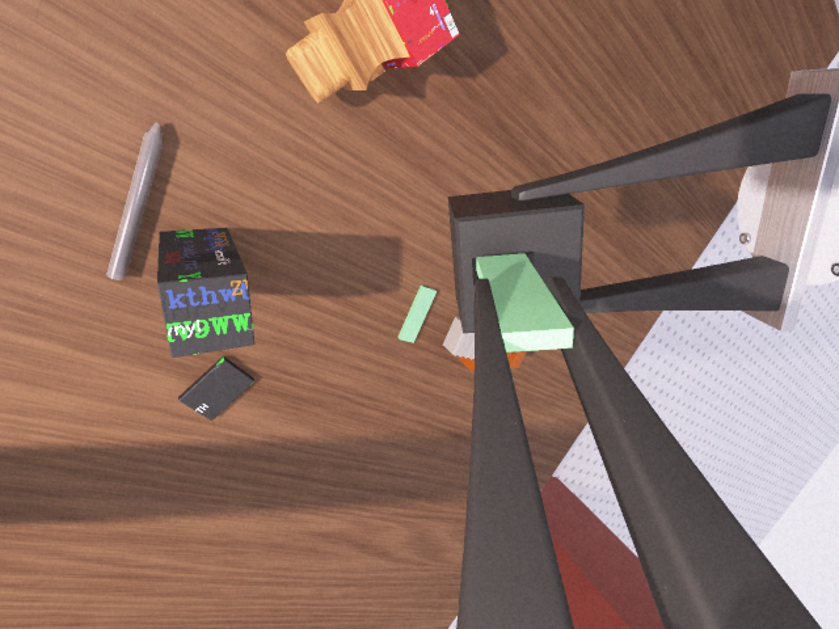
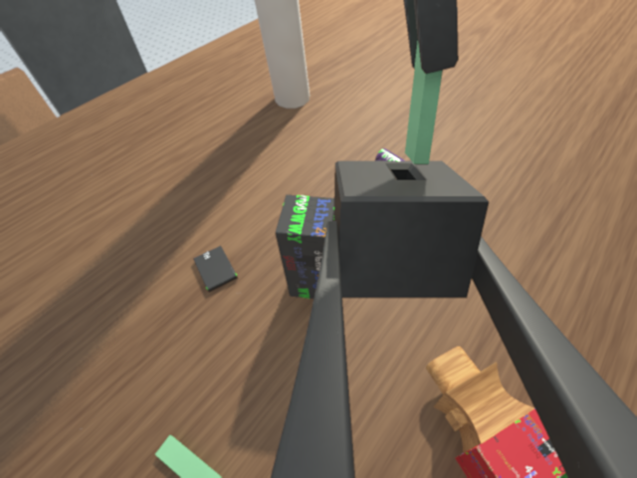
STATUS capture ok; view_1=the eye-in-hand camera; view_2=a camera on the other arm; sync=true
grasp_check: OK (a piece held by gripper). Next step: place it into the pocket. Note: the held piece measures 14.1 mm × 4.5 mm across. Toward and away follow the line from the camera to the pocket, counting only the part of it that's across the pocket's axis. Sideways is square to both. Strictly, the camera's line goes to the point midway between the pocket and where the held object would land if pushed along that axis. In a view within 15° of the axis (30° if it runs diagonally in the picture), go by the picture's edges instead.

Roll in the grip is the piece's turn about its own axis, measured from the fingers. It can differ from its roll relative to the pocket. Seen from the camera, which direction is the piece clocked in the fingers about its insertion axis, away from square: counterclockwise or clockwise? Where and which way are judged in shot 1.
counterclockwise
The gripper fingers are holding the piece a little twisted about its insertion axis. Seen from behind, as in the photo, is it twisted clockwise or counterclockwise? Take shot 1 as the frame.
Counterclockwise
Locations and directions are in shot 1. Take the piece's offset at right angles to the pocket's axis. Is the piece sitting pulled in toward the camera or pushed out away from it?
Pulled in toward the camera, 3.8 mm.
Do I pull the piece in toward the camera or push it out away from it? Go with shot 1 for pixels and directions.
Push it out away from the camera, 3.8 mm.
